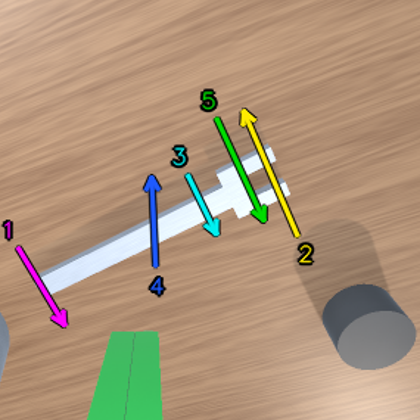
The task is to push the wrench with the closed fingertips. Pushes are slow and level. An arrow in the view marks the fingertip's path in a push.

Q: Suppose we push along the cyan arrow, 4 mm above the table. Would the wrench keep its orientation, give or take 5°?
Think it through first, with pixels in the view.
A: The push goes from [188, 175] to [216, 233].
In the view, it goes mostly down.
The center of mass is at [161, 227].
The push's line passes right of the center of mass.
Pushing down, right of the center of mass, turns it clockwise.
Answer: No.
